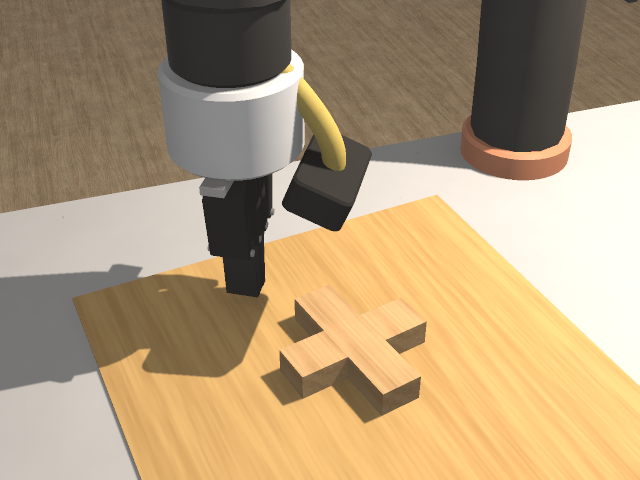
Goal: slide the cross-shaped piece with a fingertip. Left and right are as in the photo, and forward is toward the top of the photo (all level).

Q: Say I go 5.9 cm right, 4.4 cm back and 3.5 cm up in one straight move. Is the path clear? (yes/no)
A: yes
